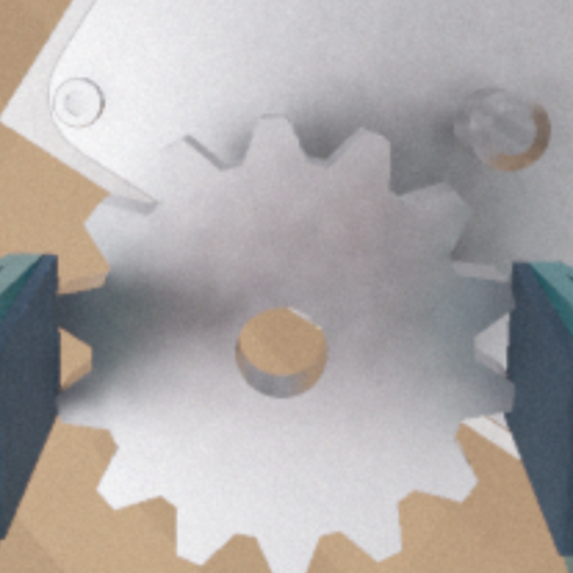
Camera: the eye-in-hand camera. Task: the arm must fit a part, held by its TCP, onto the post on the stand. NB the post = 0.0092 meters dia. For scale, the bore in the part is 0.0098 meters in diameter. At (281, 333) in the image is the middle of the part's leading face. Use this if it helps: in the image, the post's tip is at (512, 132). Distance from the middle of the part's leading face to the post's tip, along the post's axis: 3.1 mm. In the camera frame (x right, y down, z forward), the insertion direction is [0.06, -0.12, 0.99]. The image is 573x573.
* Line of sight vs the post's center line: 10°
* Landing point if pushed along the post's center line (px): (281, 327)
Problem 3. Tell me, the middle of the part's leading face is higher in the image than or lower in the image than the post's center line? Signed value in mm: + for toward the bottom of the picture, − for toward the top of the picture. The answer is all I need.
22.7
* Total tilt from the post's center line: 0°
